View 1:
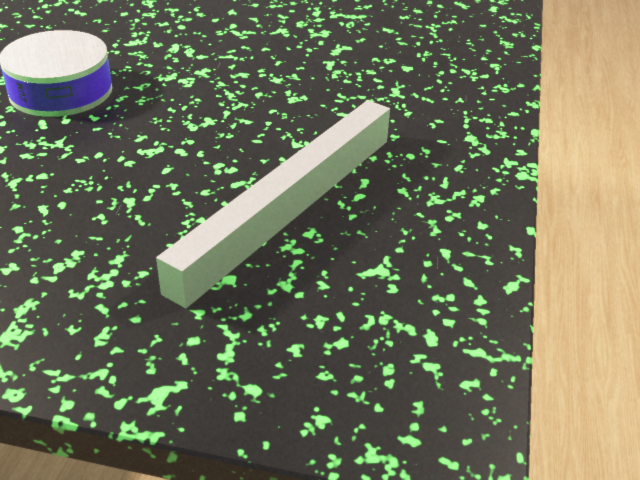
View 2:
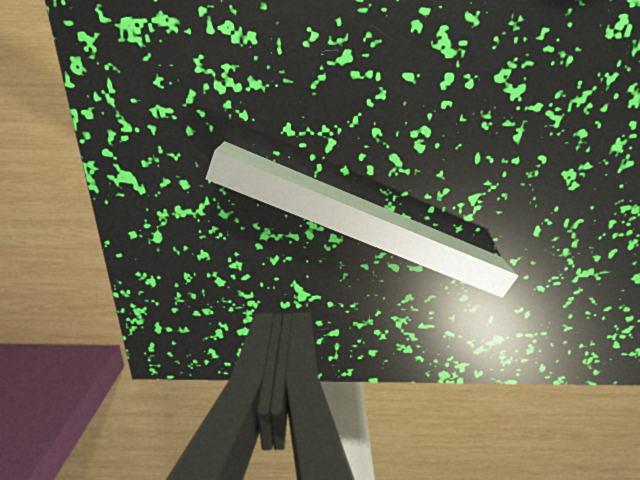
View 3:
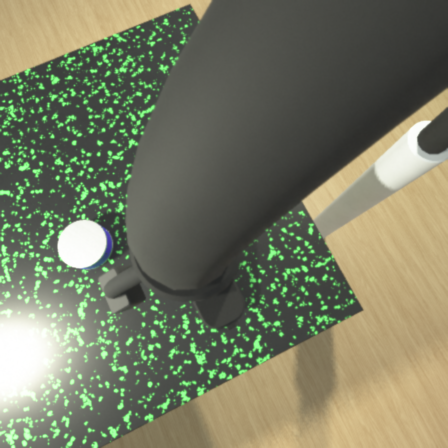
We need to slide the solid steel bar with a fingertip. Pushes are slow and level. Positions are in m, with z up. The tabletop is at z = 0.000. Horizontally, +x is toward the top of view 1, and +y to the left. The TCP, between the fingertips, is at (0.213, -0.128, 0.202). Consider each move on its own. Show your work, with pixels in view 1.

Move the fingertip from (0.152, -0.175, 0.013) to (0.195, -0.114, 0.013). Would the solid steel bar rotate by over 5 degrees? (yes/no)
Center of mass: (288, 191)
Path: (271, 288) to (179, 241)
Looking along the push, its line passes 0.083 m left of the center of mass.
Pushing on the left turns it clockwise.
Answer: yes

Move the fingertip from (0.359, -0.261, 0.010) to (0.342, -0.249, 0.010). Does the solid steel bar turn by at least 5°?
Center of mass: (288, 191)
Path: (390, 118) to (376, 129)
Looking along the push, its line passes 0.002 m left of the center of mass.
That leaves almost no lever to turn it.
Answer: No.

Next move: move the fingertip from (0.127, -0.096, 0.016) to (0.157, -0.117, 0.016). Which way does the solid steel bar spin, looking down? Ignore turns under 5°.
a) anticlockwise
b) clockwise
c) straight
Center of mass: (288, 191)
Path: (132, 311) to (175, 277)
The line of the push goes through the center of mass.
That leaves almost no lever to turn it.
Answer: c
